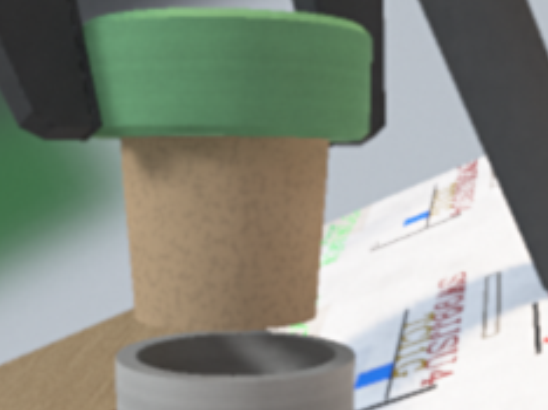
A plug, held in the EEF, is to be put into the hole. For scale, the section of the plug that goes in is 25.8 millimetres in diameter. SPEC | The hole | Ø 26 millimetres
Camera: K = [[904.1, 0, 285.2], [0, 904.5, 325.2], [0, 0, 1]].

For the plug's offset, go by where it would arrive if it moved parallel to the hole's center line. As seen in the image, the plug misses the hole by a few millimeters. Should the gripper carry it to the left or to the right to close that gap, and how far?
To the right, 1 mm

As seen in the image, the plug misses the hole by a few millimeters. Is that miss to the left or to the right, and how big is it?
To the left, 1 mm
